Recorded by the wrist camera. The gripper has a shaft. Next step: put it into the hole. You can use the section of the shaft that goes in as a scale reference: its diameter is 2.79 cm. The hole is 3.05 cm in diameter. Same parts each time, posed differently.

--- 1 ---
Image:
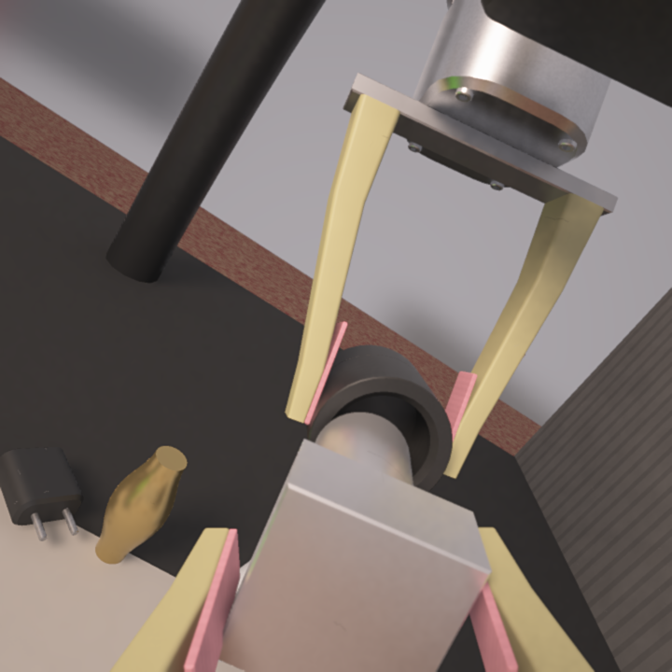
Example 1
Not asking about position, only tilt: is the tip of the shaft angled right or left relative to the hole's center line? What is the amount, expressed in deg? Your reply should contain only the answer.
7.5 deg right
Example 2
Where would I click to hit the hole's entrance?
x=381, y=446
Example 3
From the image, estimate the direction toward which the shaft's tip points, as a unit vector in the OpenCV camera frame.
[0.08, -0.19, 0.98]

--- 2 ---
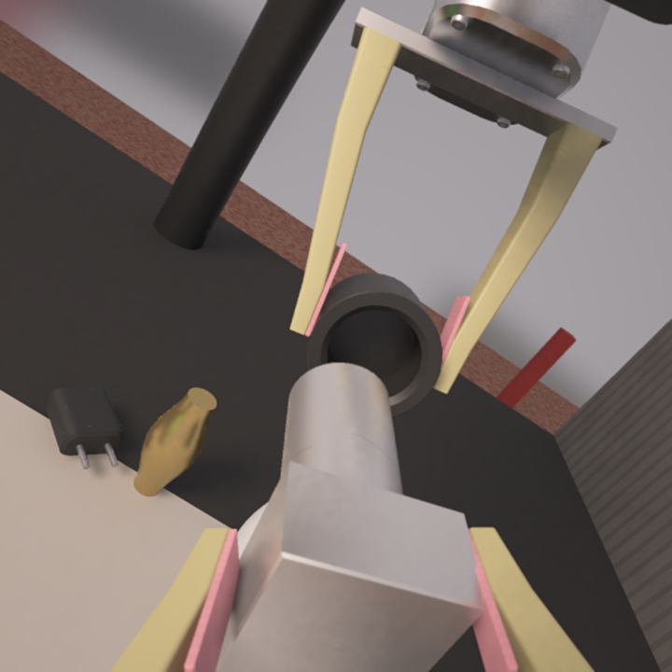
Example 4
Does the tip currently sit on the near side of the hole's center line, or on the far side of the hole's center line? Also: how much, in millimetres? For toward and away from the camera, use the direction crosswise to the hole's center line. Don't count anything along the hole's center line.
4.0 mm to the far side
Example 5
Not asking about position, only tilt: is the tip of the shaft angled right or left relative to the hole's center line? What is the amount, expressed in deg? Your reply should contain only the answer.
0.3 deg left
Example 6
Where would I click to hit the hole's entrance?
x=374, y=358
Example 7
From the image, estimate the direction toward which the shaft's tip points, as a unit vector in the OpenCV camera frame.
[-0.01, -0.52, 0.86]

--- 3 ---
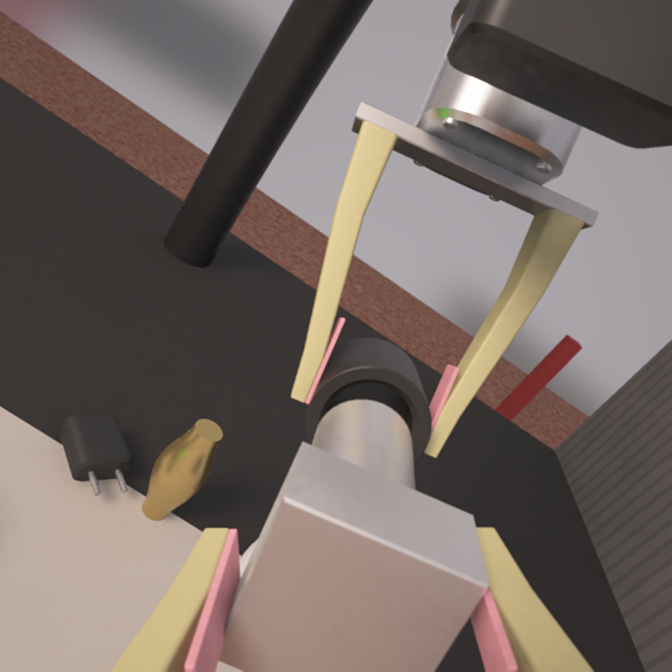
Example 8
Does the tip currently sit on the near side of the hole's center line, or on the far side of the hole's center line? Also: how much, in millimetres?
9.0 mm to the near side
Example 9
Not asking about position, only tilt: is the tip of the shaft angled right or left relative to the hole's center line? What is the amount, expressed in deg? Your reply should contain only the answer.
3.8 deg right
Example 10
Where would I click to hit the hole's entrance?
x=368, y=426
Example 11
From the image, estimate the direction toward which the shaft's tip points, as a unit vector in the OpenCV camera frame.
[0.10, -0.27, 0.96]

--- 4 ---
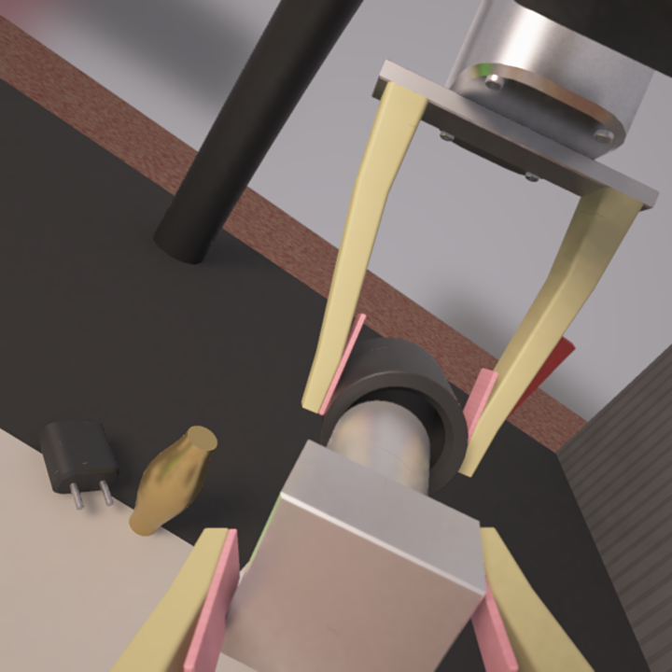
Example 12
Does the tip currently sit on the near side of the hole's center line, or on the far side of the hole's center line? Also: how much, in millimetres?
1.4 mm to the near side
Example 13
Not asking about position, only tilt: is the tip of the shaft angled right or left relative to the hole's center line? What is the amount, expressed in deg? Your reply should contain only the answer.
9.4 deg right
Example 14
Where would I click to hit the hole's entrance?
x=394, y=441
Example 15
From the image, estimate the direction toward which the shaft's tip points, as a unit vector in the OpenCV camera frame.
[0.18, -0.26, 0.95]

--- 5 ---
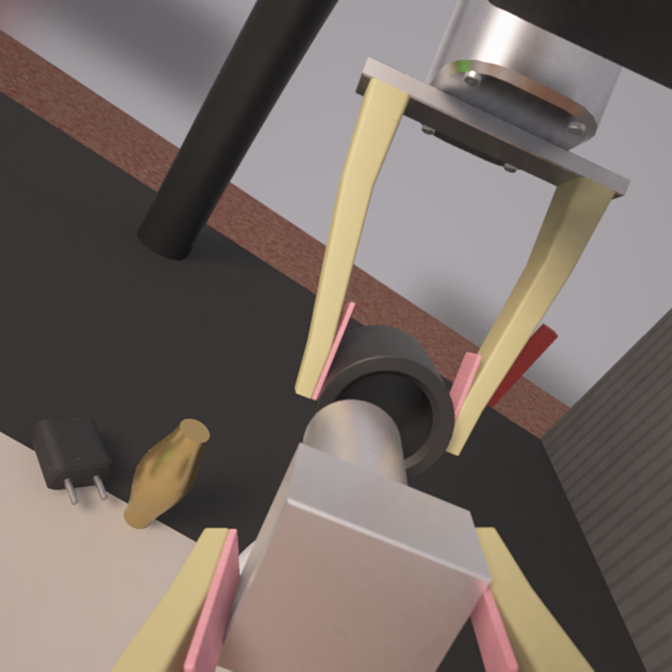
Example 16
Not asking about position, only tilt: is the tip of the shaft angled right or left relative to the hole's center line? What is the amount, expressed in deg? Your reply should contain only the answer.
3.1 deg right
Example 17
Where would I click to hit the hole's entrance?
x=384, y=423
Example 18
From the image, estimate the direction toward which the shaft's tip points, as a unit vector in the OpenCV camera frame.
[0.04, -0.27, 0.96]

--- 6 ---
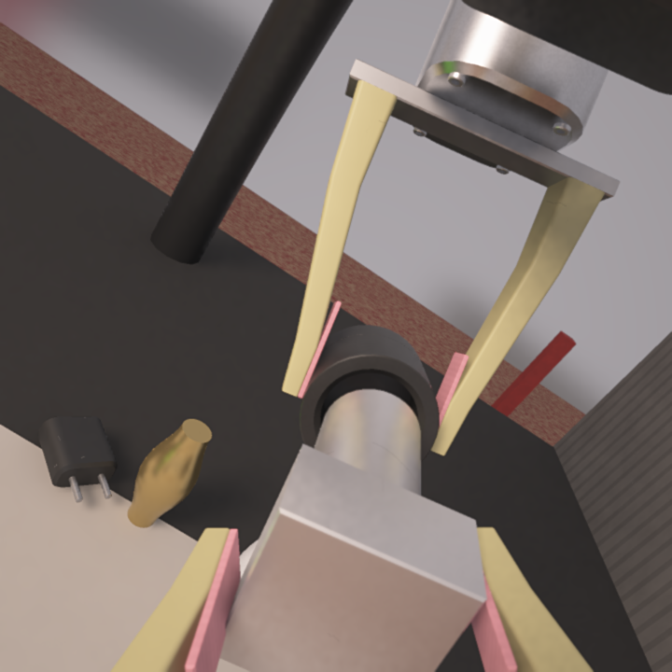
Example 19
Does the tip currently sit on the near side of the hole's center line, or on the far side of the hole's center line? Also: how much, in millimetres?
2.7 mm to the near side
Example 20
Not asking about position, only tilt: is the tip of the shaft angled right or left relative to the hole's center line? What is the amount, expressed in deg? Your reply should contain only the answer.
7.5 deg right
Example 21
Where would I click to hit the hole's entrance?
x=369, y=421
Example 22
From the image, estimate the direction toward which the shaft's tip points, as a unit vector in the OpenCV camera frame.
[0.14, -0.34, 0.93]
